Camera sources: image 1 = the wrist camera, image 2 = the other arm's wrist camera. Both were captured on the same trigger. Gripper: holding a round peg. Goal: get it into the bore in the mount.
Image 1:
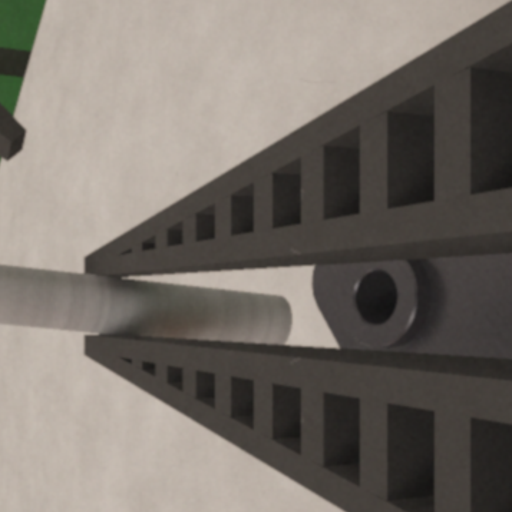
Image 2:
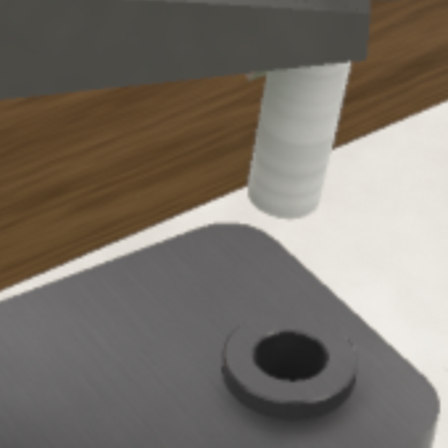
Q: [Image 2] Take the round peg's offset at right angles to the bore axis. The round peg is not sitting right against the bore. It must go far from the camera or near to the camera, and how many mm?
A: Near to the camera, by 6.2 mm.
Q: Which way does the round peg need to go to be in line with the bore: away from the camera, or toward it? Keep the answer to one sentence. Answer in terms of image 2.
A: It needs to go toward the camera.
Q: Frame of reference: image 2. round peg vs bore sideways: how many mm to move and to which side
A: 3.3 mm, right
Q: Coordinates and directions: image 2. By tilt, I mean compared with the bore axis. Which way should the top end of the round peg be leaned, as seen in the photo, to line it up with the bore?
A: Left
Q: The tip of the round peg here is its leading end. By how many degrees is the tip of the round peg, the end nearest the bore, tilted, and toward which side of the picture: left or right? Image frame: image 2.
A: 4.9° to the left
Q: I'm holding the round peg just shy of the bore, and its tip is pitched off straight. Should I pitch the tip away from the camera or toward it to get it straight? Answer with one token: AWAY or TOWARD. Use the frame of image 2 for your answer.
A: TOWARD
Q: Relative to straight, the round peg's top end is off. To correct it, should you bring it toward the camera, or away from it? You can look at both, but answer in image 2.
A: away
